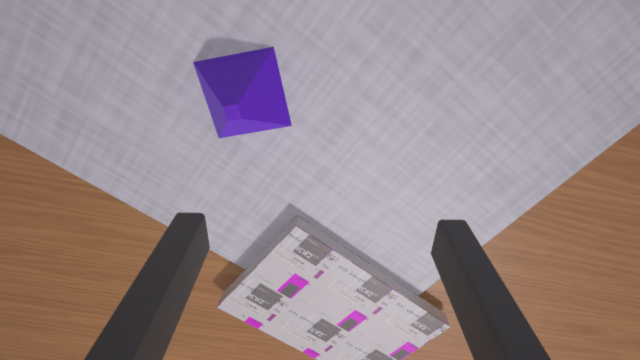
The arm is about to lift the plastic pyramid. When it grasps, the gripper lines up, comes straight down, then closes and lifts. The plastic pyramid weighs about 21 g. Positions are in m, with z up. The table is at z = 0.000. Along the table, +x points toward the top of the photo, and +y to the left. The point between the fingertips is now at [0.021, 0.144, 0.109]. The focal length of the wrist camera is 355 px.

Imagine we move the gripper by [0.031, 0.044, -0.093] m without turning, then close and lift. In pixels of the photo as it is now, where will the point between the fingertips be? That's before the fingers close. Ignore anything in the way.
[230, 67]

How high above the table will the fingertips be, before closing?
0.016 m

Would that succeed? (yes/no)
no
